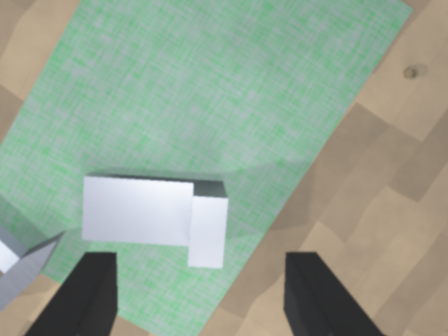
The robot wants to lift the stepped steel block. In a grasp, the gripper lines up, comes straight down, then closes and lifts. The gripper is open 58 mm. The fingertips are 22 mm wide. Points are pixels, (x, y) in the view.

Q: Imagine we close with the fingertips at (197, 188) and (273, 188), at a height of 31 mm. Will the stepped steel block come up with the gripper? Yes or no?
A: No
